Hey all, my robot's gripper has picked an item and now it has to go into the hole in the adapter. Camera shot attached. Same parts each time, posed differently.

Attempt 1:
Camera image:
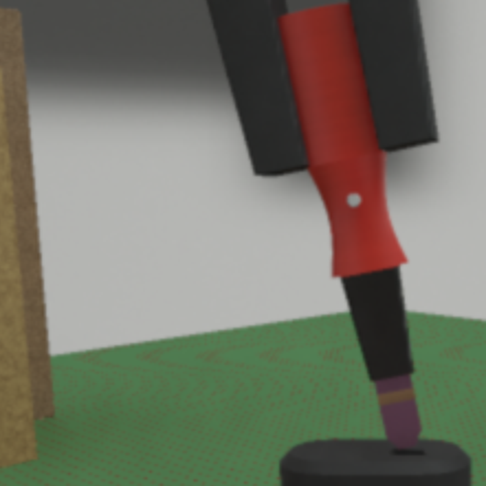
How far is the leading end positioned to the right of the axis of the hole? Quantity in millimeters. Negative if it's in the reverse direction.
-0.1
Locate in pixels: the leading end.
[407, 446]
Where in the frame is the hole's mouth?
[407, 451]

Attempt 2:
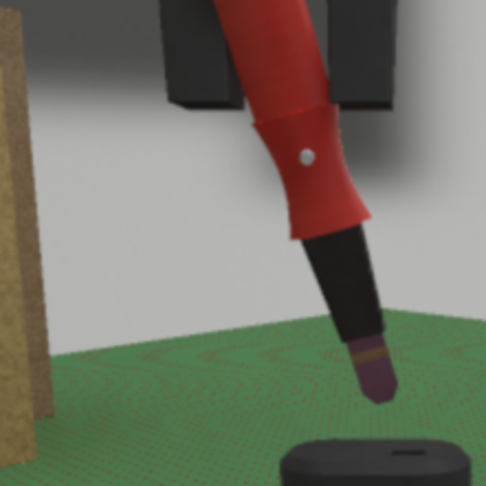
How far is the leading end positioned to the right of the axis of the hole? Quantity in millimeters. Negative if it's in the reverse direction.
-3.9
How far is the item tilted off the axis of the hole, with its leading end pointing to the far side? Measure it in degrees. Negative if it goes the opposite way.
13
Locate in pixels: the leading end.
[384, 401]
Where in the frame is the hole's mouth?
[407, 451]
